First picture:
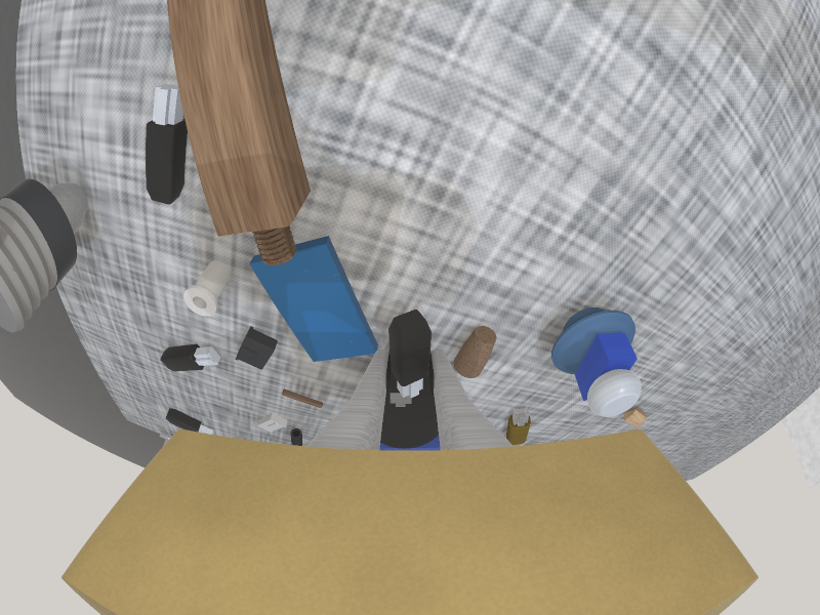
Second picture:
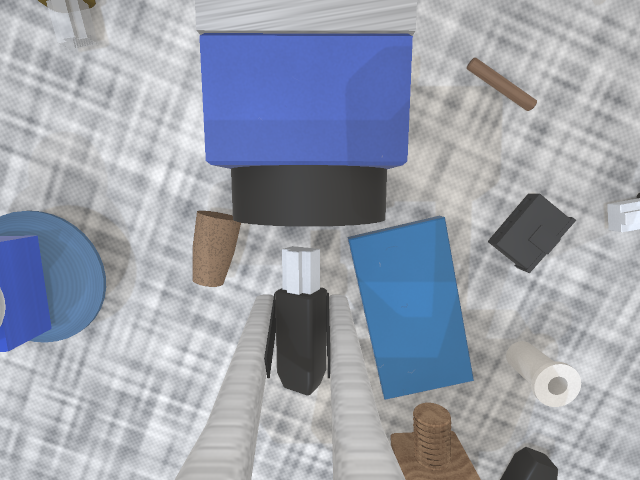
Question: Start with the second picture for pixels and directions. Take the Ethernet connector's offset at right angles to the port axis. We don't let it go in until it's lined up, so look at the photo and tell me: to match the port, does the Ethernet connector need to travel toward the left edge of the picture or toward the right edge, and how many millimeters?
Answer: Toward the right edge, 5.2 mm

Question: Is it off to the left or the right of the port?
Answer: left
